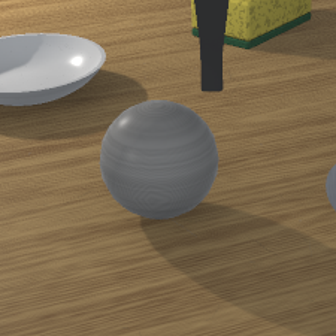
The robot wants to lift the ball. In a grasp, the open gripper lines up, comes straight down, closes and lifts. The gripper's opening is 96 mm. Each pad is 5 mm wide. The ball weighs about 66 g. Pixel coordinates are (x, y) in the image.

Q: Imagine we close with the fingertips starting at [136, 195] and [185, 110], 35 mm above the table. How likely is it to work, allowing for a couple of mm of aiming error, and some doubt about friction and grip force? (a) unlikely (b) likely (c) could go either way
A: b
